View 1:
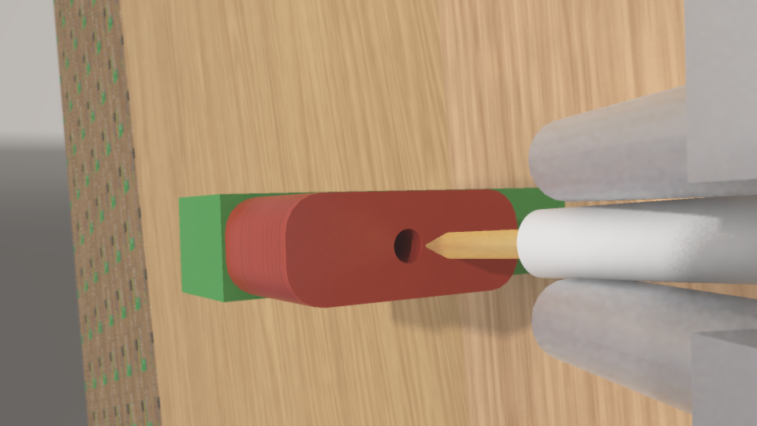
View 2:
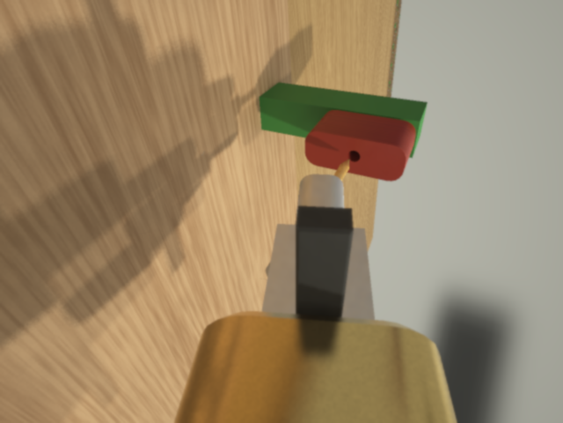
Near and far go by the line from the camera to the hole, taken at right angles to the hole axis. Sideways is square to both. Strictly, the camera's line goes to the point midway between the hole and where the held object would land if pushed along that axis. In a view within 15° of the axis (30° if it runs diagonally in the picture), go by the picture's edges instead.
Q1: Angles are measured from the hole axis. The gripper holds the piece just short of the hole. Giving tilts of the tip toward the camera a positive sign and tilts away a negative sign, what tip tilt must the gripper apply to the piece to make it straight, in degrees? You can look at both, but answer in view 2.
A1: -2°
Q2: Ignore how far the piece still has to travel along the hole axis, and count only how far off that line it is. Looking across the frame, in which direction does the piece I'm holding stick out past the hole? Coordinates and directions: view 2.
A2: To the left.
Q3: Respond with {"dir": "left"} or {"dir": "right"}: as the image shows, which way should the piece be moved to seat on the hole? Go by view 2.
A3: {"dir": "right"}
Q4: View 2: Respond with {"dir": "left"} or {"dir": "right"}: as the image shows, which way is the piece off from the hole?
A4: {"dir": "left"}
